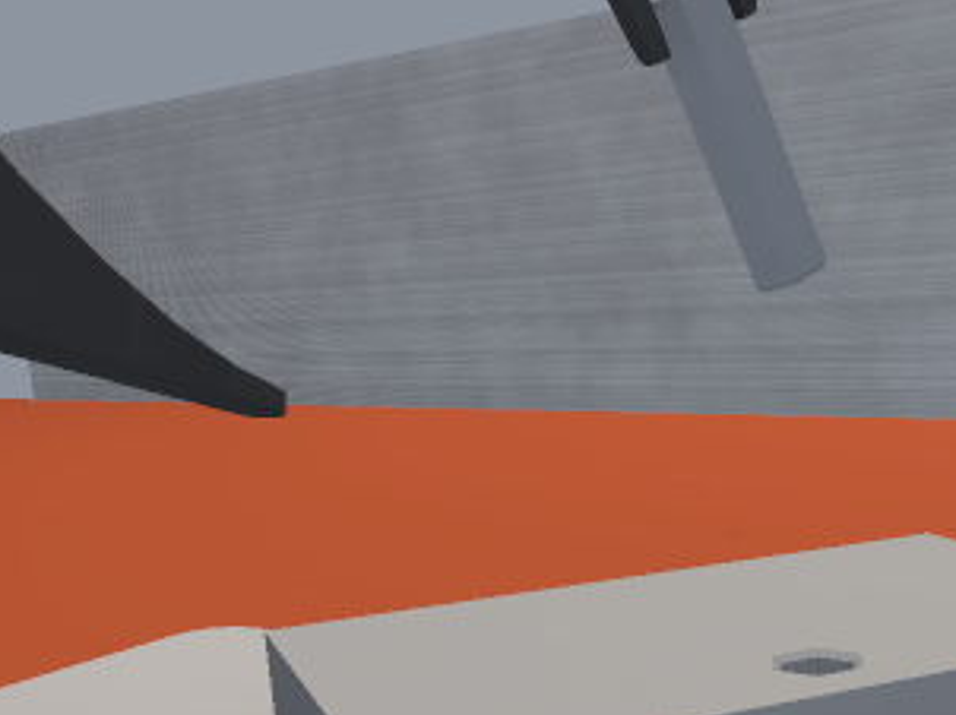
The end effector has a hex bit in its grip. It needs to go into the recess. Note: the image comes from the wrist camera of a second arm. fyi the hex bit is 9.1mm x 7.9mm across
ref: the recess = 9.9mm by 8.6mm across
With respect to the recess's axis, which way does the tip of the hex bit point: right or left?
Right

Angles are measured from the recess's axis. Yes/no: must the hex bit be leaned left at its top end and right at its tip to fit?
no

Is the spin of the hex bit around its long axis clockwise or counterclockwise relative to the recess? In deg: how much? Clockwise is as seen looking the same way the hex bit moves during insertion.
0°

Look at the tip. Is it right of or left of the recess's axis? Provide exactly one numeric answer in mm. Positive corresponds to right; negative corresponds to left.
-1

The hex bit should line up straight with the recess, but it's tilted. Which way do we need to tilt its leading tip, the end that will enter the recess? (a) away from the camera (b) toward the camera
b

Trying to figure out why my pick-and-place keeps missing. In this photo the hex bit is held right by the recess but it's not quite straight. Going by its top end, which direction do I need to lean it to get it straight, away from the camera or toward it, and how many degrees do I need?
Away from the camera, 15°

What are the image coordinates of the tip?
(792, 275)

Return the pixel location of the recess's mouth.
(817, 661)

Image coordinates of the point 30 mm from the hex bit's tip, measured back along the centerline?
(685, 2)

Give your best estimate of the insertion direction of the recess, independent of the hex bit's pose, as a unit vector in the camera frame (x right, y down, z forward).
[0.05, 0.97, 0.23]

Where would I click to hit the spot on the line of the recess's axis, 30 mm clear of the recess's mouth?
(810, 403)

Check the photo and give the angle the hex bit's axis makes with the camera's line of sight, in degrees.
75°

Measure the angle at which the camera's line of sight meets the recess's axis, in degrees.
74°

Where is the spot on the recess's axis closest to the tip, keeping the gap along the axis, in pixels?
(806, 274)

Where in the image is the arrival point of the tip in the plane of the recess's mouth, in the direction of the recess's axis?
(804, 661)

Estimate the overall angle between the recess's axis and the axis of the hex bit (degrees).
24°
